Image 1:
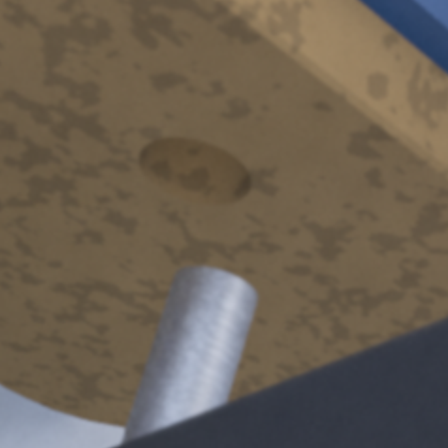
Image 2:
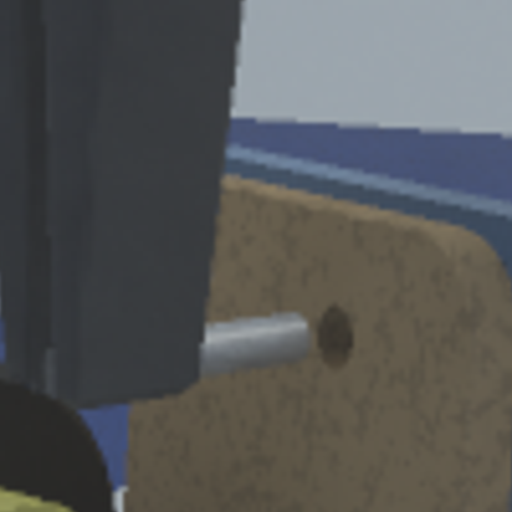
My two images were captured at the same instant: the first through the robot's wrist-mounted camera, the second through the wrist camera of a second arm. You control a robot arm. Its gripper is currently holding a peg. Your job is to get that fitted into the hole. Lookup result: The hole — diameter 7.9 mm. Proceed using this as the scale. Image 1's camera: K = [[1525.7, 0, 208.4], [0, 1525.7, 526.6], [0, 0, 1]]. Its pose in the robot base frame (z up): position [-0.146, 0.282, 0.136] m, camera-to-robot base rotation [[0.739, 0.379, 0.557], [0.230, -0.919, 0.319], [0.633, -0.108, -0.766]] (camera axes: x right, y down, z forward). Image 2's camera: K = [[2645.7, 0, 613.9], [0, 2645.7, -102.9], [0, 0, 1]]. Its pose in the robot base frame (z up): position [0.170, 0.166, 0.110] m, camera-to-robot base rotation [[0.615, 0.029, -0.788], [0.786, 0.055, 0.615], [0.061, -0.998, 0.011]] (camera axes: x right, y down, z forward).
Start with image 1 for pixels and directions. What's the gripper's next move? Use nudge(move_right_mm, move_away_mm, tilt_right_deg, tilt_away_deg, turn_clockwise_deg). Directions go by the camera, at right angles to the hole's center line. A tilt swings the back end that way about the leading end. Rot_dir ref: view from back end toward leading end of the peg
nudge(-3.4, -1.0, 2, -4, 0)
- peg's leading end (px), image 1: (216, 287)
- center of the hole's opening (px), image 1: (194, 172)
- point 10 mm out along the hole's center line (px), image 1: (159, 301)
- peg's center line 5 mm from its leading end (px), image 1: (195, 354)
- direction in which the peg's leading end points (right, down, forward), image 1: [0.28, -0.93, 0.26]
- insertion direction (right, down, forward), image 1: [0.23, -0.92, 0.32]
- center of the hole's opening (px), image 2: (334, 338)
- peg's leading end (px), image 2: (296, 337)
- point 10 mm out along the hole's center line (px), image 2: (262, 342)
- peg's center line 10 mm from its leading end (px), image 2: (221, 348)
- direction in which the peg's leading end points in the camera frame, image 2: [0.79, -0.03, 0.62]
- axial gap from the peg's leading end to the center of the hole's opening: 7 mm
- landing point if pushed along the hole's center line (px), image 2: (350, 334)
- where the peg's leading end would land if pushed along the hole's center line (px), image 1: (241, 193)
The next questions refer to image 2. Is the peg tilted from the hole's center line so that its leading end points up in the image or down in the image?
up
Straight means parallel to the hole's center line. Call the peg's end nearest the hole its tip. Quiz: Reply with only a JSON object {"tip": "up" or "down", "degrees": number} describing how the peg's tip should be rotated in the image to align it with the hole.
{"tip": "down", "degrees": 5}
